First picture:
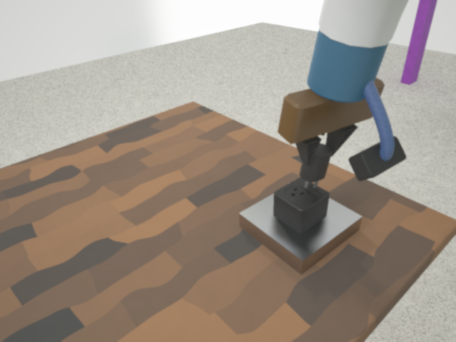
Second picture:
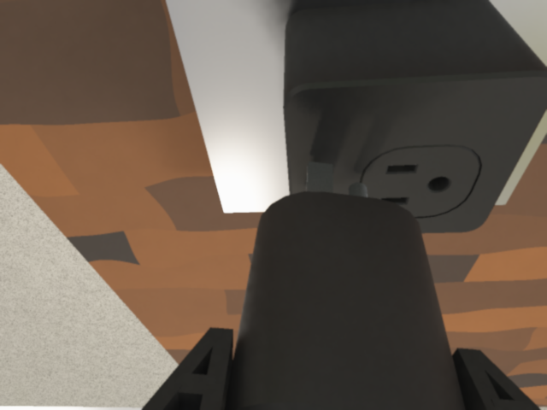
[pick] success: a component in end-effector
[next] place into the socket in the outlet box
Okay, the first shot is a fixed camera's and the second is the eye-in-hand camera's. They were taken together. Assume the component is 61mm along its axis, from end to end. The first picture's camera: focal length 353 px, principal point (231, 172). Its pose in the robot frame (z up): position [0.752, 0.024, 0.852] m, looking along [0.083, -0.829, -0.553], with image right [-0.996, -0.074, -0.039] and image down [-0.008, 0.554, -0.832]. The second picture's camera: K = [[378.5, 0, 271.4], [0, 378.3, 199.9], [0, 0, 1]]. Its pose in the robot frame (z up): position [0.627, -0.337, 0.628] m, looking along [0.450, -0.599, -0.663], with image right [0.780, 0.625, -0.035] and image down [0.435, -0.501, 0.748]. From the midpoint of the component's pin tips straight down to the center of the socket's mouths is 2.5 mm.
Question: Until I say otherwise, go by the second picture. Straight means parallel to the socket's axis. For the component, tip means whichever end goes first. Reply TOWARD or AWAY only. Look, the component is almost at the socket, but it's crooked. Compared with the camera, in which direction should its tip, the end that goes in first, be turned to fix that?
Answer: TOWARD
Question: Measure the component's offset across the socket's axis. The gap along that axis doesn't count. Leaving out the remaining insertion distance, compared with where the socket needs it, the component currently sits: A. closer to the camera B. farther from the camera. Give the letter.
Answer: A
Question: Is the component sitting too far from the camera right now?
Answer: No
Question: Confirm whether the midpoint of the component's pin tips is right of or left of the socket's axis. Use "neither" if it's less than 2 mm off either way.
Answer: Left
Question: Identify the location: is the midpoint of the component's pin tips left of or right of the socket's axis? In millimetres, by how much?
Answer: 20.8 mm left
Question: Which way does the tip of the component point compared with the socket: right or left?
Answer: Right
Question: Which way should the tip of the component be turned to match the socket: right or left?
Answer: Left
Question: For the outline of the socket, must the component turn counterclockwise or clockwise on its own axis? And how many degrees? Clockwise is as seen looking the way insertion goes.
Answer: 8.5 degrees counterclockwise
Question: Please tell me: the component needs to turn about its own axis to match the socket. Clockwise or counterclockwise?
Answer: Counterclockwise
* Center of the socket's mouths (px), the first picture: (296, 192)
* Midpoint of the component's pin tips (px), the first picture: (309, 186)
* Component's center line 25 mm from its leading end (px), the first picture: (313, 171)
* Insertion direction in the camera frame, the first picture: [0.04, 0.83, 0.55]
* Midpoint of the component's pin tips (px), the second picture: (335, 185)
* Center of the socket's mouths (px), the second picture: (416, 185)
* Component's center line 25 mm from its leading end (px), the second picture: (337, 258)
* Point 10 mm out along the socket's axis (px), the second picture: (425, 213)
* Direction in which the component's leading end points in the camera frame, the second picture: [0.11, -0.67, 0.73]
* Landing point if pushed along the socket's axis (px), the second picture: (334, 178)
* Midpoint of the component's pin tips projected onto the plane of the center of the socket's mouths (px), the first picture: (309, 187)
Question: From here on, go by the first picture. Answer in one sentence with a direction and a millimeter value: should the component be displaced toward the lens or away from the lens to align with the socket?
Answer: It should be displaced 15.3 mm toward the lens.
